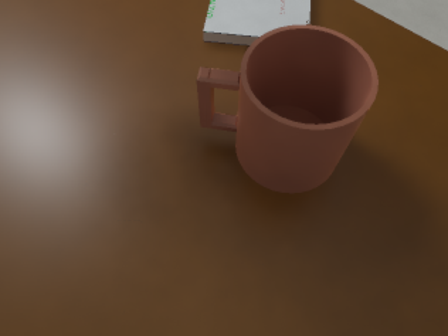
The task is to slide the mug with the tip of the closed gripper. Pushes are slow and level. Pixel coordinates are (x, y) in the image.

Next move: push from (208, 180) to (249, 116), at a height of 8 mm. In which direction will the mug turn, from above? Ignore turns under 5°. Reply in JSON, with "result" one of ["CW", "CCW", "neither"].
{"result": "CW"}
